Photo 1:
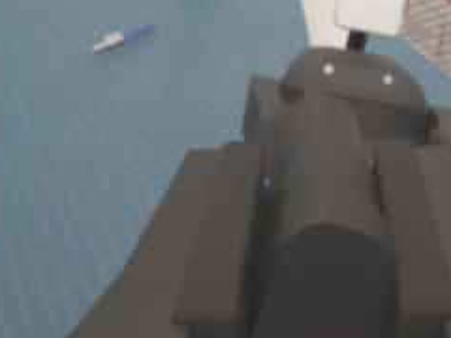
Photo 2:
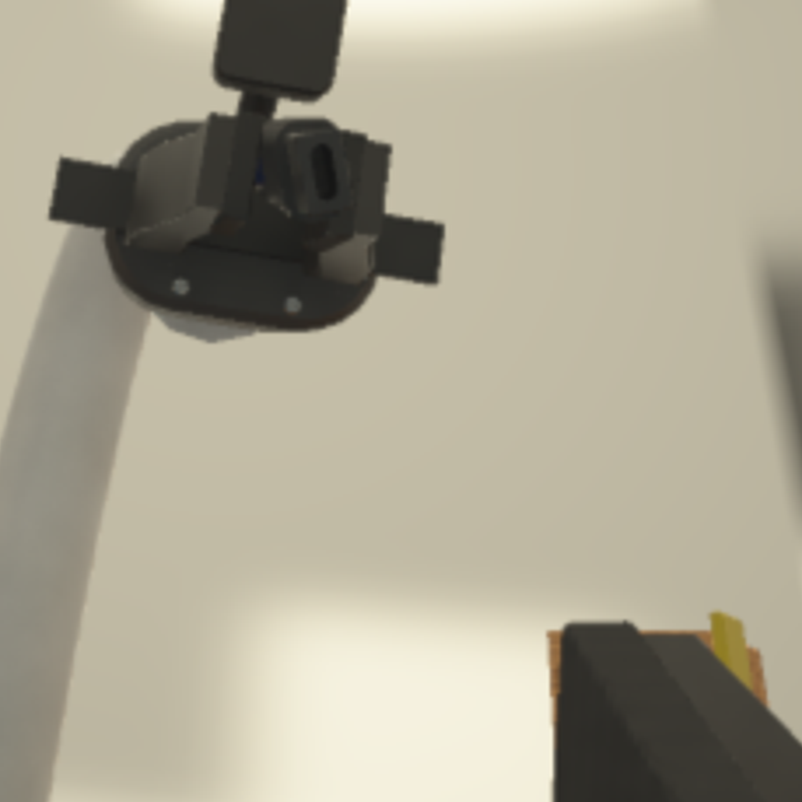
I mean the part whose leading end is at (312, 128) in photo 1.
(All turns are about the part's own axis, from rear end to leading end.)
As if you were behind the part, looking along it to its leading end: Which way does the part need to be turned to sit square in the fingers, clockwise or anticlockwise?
anticlockwise
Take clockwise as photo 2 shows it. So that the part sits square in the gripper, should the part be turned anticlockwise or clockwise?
clockwise
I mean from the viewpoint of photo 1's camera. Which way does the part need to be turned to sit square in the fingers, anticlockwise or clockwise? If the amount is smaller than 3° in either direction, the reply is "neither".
anticlockwise
